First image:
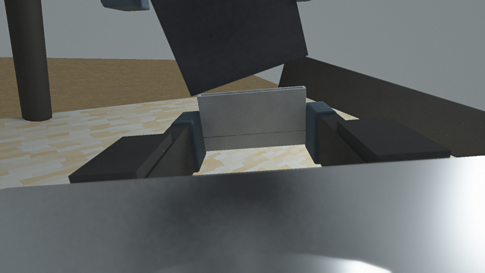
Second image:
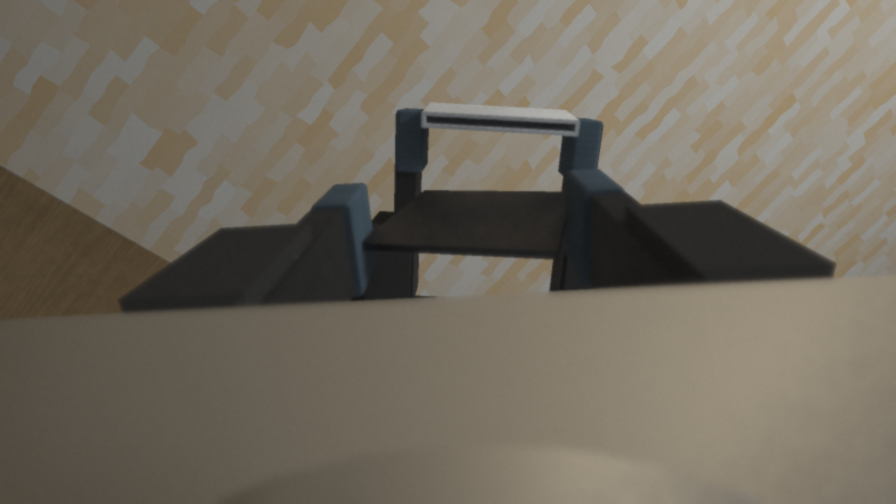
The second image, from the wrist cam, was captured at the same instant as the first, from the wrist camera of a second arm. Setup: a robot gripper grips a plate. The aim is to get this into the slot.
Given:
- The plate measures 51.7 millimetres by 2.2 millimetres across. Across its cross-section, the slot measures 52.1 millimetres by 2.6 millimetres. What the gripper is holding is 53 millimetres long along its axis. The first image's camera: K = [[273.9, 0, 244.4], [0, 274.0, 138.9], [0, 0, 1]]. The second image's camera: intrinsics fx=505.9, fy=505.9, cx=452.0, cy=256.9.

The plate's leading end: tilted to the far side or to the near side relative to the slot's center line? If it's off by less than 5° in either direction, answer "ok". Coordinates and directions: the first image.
ok
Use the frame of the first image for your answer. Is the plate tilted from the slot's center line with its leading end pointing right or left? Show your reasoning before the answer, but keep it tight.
Leading end at [249, 75]
20 mm back along its center line: [233, 26]
If it were straight, that would be at [245, 24]
The difference has a component of 11.9 px left
At about 2.56 px/mm, that's 11.9 / 2.56 = 4.6 mm
Its rear end leans asin(4.6 / 20) = 13° that way, so its leading end points right
=> right
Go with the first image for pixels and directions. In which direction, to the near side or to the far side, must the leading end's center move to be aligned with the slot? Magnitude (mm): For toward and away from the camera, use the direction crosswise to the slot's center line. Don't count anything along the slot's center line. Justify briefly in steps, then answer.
Leading end at [249, 75], slot at [251, 91]
Gap along the axis ≈ 12.0 mm
Pushed straight in, it lands at [251, 103]
Its miss has a component of 12.0 px to the near side
Scale that way ≈ 0.55 px/mm
Offset = 12.0 / 0.55 = 21.8 mm
=> 21.8 mm to the far side
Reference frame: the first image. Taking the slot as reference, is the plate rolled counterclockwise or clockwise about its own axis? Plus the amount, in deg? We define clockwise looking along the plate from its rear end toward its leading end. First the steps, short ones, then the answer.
Across its leading end, its midline runs from [191, 96] to [307, 55]
Matched to the slot, that would run from [192, 94] to [309, 56]
So it's rolled about 7° counterclockwise
=> 7° counterclockwise
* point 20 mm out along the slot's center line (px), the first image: [247, 50]
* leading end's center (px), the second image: [495, 193]
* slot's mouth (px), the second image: [500, 123]
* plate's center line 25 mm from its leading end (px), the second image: [478, 216]
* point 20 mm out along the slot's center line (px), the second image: [502, 133]
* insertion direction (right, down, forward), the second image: [0.05, -0.38, 0.92]
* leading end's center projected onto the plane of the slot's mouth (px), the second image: [494, 184]
